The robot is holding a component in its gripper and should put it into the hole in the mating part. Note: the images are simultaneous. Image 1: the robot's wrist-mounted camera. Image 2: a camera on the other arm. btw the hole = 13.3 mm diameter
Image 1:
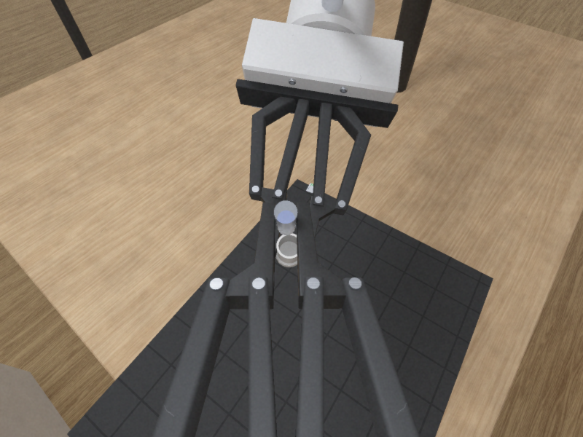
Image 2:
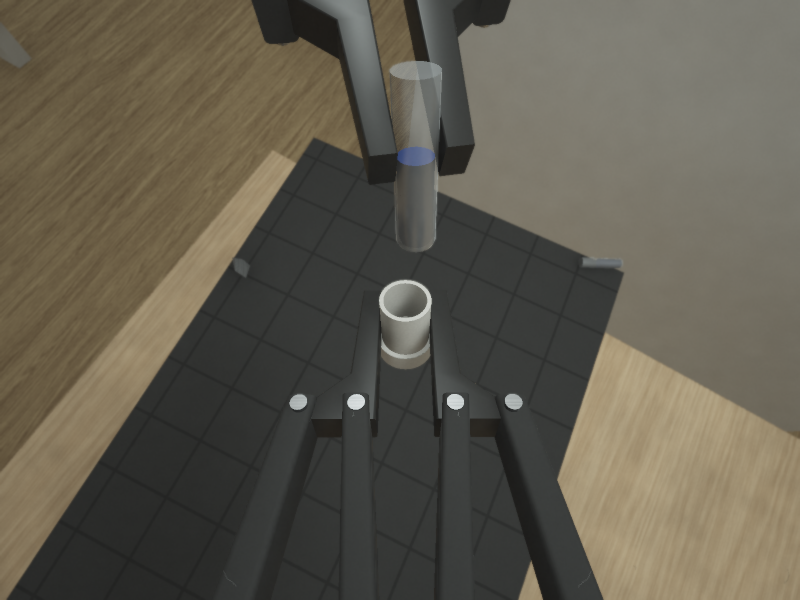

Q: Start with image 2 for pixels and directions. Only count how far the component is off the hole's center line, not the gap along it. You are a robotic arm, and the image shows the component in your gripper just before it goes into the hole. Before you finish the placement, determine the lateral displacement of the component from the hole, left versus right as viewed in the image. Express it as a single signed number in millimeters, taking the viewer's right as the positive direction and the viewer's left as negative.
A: +2.7 mm

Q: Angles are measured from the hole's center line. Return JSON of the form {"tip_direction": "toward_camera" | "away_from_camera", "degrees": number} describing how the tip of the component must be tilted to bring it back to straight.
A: {"tip_direction": "away_from_camera", "degrees": 6.6}

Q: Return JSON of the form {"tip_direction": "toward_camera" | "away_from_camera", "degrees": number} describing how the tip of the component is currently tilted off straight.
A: {"tip_direction": "toward_camera", "degrees": 6.6}

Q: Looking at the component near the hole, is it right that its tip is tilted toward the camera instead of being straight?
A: Yes

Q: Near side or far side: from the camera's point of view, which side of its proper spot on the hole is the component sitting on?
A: Near side

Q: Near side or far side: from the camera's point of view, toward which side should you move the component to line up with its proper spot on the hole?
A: Far side

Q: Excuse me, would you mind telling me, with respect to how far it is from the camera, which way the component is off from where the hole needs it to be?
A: Too near the camera
